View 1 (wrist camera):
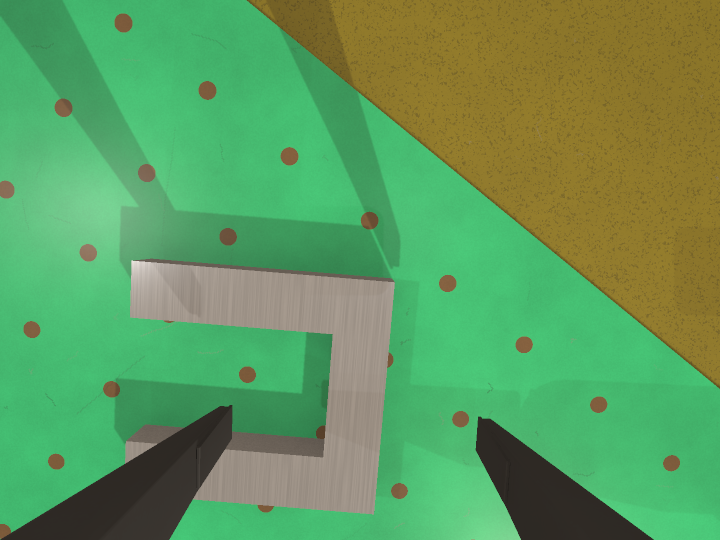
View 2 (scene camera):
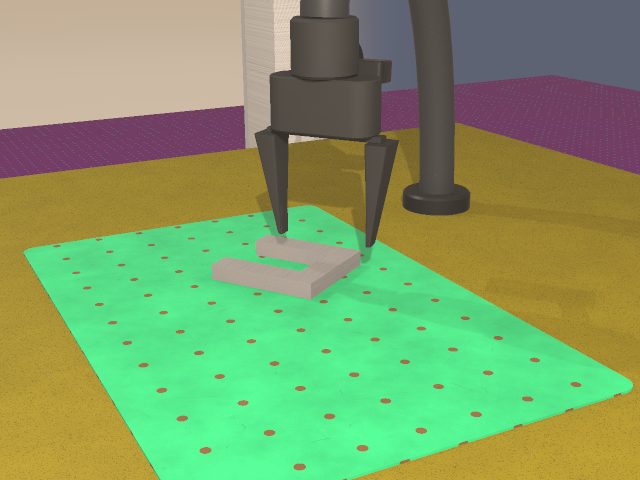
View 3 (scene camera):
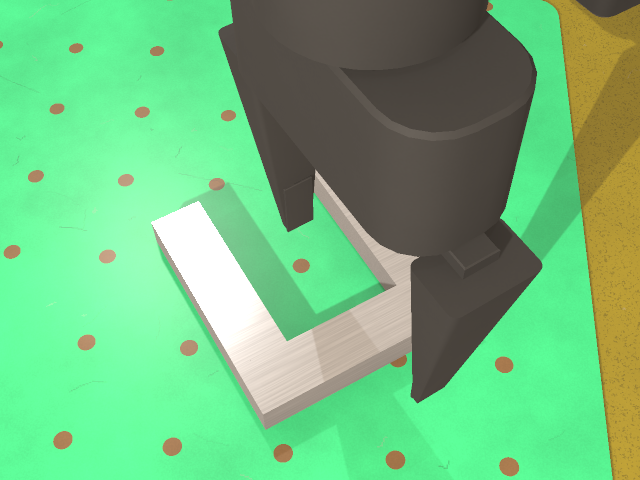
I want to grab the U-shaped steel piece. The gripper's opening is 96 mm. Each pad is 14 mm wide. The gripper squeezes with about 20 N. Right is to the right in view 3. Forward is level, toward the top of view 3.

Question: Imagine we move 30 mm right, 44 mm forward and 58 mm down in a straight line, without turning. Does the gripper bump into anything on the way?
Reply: Yes.
